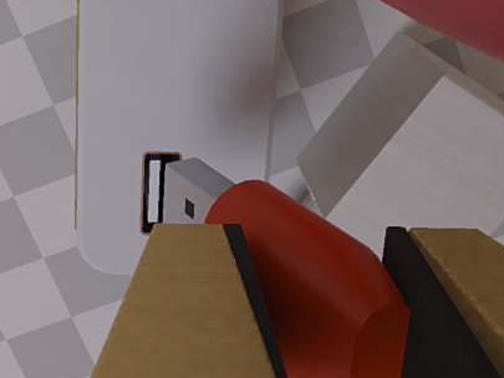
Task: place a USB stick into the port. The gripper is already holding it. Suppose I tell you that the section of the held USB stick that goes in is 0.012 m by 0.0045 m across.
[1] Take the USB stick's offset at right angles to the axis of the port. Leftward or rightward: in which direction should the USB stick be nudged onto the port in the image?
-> Leftward
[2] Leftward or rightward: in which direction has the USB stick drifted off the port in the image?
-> Rightward
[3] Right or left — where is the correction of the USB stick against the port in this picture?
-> Left
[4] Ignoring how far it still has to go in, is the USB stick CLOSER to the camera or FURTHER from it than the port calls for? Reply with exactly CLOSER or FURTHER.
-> CLOSER
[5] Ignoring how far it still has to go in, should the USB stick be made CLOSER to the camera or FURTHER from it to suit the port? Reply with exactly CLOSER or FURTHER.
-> FURTHER
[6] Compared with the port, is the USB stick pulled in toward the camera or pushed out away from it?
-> Pulled in
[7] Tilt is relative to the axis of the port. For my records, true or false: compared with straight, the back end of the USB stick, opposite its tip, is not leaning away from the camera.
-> False
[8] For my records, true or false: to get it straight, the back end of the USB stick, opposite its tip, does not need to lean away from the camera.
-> True
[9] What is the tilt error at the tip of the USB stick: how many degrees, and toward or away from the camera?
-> 6.4° toward the camera
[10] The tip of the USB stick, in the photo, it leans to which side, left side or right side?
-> left
